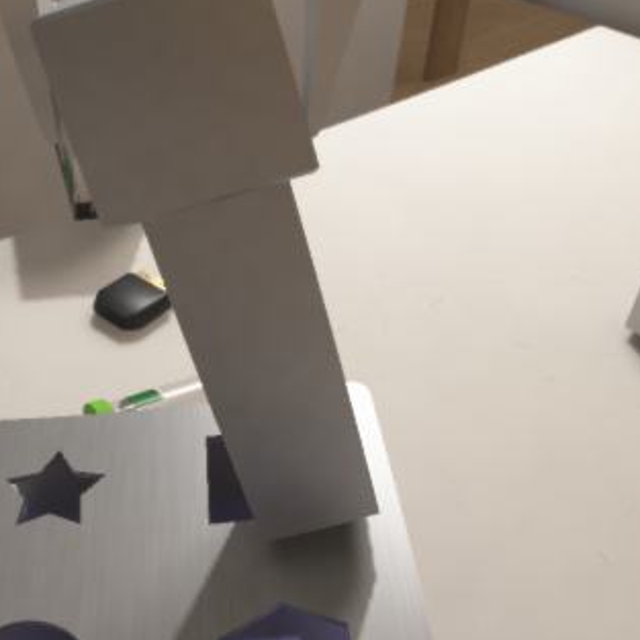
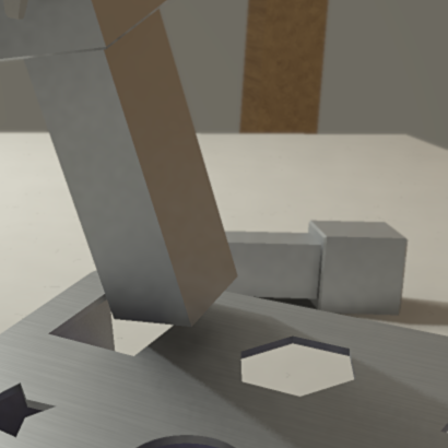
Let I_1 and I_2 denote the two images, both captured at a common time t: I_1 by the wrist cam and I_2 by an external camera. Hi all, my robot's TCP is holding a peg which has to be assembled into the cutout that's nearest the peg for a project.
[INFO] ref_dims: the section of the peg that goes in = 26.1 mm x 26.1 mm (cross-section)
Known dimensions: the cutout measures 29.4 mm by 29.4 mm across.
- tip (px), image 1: (315, 489)
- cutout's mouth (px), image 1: (265, 471)
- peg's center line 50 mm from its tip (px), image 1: (260, 317)
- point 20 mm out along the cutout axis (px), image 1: (257, 418)
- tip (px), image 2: (175, 297)
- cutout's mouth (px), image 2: (119, 322)
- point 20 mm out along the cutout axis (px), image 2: (112, 260)
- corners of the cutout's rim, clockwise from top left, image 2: (47, 333), (106, 292), (190, 311), (133, 356)
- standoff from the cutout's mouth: 5.5 mm
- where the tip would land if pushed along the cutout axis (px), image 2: (176, 314)
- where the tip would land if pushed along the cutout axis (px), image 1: (316, 502)
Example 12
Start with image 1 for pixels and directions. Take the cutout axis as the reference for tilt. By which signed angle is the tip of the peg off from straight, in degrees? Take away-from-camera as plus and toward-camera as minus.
-8°
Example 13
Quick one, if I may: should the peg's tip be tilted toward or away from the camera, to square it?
Away
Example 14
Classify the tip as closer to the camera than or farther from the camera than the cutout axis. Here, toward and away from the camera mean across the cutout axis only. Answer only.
closer
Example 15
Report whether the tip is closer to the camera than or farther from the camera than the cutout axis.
closer
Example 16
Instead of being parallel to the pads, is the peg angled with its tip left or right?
right
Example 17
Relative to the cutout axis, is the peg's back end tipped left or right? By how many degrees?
left, 9°
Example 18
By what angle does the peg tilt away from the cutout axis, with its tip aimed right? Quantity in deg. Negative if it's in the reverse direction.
9
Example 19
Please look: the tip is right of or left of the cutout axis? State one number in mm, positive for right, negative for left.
11.2
